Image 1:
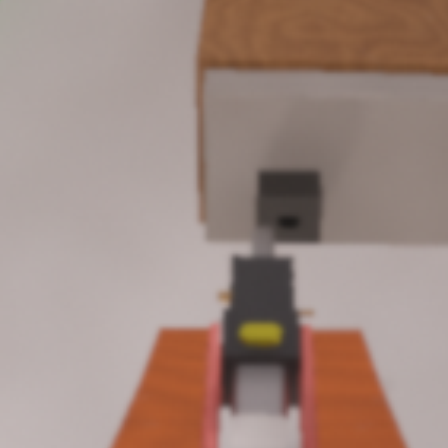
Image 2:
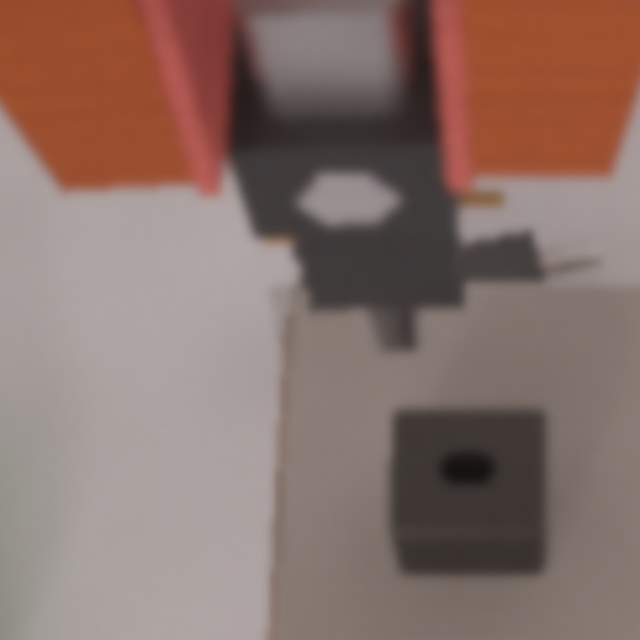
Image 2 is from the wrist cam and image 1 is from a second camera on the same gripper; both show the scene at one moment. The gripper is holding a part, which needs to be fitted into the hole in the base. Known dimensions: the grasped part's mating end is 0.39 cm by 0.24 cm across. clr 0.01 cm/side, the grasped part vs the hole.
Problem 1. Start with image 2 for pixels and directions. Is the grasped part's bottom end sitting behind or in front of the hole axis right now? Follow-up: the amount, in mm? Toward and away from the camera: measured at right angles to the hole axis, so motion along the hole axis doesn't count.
behind, 6 mm
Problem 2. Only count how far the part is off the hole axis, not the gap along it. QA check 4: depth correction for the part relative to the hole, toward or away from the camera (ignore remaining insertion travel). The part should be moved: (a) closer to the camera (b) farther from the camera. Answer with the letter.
a
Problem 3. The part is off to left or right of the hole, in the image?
Left
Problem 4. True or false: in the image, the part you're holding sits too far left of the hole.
True
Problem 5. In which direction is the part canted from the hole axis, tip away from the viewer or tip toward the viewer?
away
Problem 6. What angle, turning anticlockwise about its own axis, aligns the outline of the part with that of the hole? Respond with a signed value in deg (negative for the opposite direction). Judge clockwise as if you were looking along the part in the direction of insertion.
0
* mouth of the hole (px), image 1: (288, 221)
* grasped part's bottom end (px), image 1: (263, 232)
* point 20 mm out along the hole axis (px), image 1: (290, 292)
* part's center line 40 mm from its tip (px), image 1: (259, 411)
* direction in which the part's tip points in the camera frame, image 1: [0.02, -0.62, 0.79]
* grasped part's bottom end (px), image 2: (396, 337)
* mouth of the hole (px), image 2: (467, 468)
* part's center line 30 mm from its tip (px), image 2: (349, 108)
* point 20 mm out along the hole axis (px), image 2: (453, 346)
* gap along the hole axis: 11 mm
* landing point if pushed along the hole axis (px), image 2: (408, 403)
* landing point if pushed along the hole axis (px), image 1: (263, 196)
